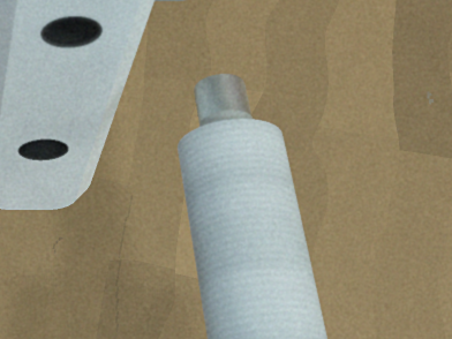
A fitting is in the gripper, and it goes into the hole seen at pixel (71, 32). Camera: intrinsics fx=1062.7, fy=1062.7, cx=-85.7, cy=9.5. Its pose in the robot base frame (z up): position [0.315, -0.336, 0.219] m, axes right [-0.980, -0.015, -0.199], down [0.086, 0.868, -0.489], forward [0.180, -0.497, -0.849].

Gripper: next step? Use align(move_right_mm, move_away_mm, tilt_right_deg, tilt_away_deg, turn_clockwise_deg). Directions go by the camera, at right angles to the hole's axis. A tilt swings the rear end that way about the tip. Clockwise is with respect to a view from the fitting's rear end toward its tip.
align(-13.5, -12.4, -1, 1, 0)
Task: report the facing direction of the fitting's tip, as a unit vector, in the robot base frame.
[0.03, -1.00, -0.06]
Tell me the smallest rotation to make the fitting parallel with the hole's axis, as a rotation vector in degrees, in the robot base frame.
[-1, 0, -1]
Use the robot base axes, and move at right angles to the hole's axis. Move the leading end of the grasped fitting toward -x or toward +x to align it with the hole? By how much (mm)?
+x, 14.1 mm
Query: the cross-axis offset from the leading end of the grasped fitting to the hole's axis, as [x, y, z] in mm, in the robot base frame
[14.1, -0.2, 11.7]
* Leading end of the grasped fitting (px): (218, 85)
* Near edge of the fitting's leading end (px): (218, 73)
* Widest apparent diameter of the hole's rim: 57 px
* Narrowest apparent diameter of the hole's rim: 29 px
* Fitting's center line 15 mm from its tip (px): (244, 223)
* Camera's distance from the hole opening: 10.3 cm
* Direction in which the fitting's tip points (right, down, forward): [-0.01, -0.83, 0.55]
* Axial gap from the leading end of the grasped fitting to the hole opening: 1.1 mm
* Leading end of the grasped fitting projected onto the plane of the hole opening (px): (217, 76)
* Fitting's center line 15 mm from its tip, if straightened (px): (243, 224)
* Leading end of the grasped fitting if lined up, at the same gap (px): (72, 42)
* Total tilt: 1 degree
